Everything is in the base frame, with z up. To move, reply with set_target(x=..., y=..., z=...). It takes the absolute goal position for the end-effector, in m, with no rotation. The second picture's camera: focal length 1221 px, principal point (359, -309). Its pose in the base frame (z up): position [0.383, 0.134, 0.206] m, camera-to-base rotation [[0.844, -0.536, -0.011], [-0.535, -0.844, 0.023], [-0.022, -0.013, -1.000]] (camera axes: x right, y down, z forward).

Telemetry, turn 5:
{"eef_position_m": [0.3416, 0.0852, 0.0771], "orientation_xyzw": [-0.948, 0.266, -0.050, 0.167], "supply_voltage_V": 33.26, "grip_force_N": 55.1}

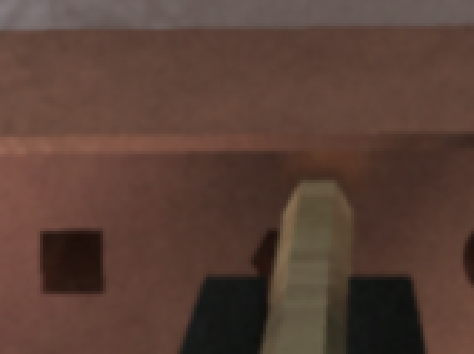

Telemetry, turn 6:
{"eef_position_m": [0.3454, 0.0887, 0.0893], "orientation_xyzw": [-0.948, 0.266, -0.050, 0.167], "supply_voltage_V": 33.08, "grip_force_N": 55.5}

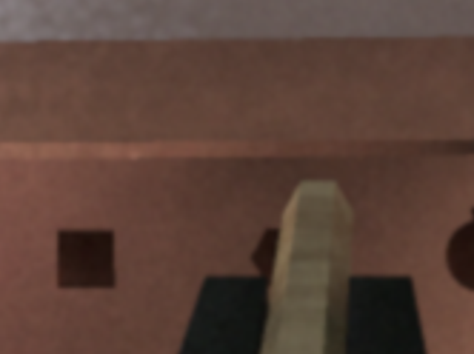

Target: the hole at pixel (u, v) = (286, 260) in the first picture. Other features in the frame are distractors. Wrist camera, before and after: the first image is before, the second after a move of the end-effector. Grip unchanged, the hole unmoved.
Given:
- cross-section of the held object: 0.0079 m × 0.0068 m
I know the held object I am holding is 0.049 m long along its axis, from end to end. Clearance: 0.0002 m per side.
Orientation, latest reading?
[-0.948, 0.266, -0.050, 0.167]

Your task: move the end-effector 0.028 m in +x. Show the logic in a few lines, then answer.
Now at [0.3454, 0.0887, 0.0893]
Move by [0.0280, 0.0000, 0.0000]
x: 0.3454 + 0.0280 = 0.3734
y: 0.0887 + 0.0000 = 0.0887
z: 0.0893 + 0.0000 = 0.0893
Answer: set_target(x=0.3734, y=0.0887, z=0.0893)

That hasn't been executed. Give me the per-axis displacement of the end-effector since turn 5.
[0.0038, 0.0035, 0.0122]
